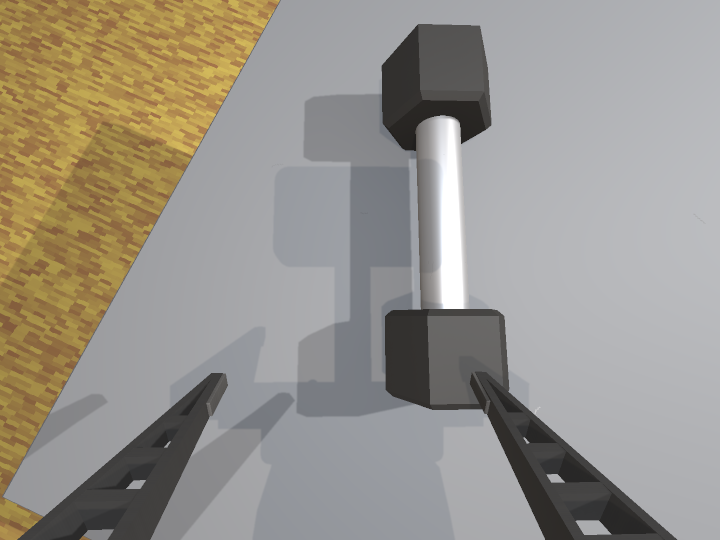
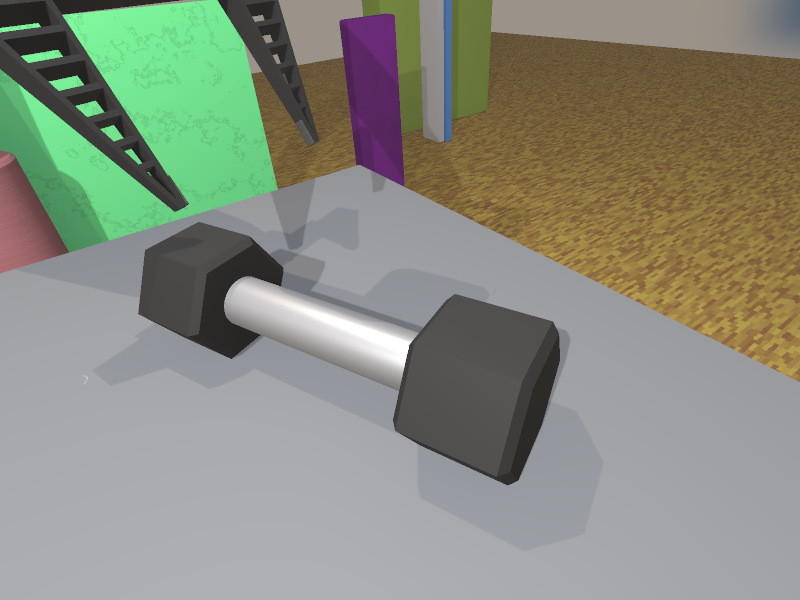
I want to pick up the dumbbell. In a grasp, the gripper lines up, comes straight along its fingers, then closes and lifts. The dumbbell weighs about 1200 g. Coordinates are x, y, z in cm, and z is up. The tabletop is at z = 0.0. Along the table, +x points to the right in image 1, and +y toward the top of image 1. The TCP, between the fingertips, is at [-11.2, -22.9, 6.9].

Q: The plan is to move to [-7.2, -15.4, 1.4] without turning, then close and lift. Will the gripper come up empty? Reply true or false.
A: false

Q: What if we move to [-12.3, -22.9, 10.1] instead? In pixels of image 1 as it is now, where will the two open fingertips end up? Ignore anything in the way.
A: [137, 402] and [471, 399]

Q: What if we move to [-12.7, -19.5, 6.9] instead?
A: [192, 285] and [427, 286]

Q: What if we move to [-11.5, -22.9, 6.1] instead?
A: [227, 374] and [454, 373]

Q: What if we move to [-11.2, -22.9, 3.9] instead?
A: [253, 366] and [445, 365]
